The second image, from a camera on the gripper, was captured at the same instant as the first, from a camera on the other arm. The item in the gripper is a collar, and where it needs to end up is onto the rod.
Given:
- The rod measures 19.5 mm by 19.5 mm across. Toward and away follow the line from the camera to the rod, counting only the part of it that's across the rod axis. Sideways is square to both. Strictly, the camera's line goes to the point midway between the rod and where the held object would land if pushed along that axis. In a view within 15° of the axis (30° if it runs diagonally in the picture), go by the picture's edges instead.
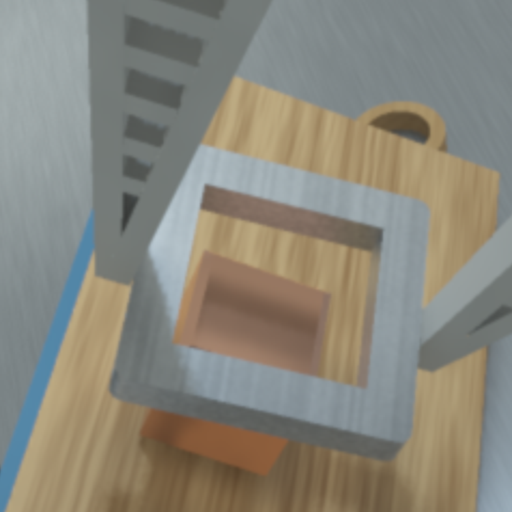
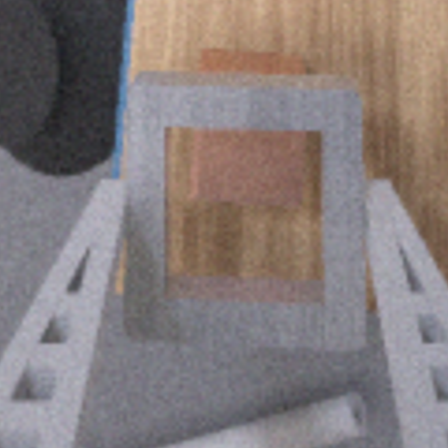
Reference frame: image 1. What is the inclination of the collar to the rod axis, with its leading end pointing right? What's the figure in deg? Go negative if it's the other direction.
+2
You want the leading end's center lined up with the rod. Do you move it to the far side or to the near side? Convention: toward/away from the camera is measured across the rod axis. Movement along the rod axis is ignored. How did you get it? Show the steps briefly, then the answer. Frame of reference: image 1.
Image 1: leading end at [272, 306], rod at [260, 317]
Image 2: leading end at [246, 194], rod at [249, 143]
Let g be the gap along the axis, d the offset away from image 1's camera, and s the offset to the right in image 1
s ≈ 0.8 mm
In image 1 it looks 2.0 mm out along the axis: 0.65 g + 0.76 d = 2.0
In image 2 it looks 7.1 mm out along the axis: 0.29 g - 0.91 d + 0.28 s = 7.1
Solving: g = 8.7 mm, d = -4.8 mm
Answer: far side
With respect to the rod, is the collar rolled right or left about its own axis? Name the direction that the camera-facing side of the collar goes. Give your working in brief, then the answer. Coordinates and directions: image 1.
Across its leading end, its midline runs from [134, 273] to [407, 339]
Matched to the rod, that would run from [136, 265] to [406, 346]
So it's rolled about 4° right
Answer: right
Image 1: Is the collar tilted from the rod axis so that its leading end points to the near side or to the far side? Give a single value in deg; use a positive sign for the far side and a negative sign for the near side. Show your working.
If it were straight, the collar would be seen about 41° from end-on
It's seen about 34° from end-on
Its back end leans 41 - 34 = 7° to the near side, so its leading end points to the far side
Answer: +7
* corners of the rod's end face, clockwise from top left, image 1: [214, 253], [324, 291], [307, 384], [191, 345]
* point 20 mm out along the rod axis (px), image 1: [307, 227]
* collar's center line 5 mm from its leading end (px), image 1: [281, 286]
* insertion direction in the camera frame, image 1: [-0.31, 0.61, 0.73]
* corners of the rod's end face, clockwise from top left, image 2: [204, 87], [299, 93], [294, 200], [197, 193]
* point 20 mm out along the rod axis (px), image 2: [249, 188]
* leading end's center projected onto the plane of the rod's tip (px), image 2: [246, 174]
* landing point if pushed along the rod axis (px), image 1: [252, 343]
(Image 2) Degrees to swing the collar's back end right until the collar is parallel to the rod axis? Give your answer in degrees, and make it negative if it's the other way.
+4
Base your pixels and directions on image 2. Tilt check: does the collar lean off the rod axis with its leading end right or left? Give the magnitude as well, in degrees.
4 degrees right
